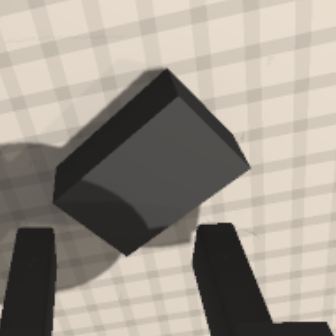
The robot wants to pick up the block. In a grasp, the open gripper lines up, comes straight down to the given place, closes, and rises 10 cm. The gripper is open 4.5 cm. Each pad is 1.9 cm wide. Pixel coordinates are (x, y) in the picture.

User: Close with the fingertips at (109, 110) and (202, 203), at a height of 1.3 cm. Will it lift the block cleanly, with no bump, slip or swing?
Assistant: Yes
